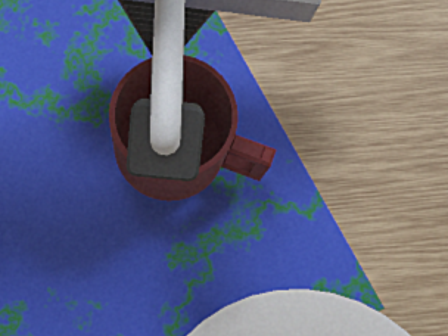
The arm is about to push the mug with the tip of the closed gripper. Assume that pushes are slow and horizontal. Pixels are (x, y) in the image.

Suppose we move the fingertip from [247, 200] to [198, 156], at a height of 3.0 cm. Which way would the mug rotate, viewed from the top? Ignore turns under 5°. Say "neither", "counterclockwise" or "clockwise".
neither
